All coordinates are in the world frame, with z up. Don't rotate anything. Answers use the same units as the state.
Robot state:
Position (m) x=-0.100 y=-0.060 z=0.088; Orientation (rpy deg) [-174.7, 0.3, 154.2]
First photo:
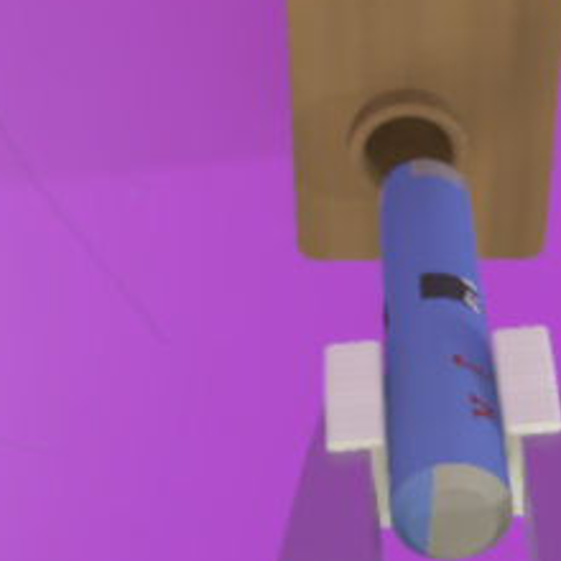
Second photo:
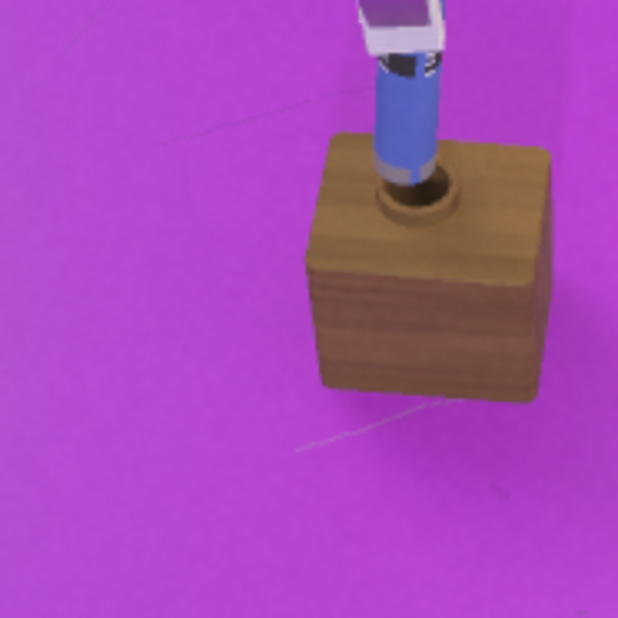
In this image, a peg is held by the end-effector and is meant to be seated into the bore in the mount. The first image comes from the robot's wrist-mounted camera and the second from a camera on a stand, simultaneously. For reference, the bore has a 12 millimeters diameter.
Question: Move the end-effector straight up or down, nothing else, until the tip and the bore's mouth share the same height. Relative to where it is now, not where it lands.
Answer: x=0.000 y=0.000 z=-0.006
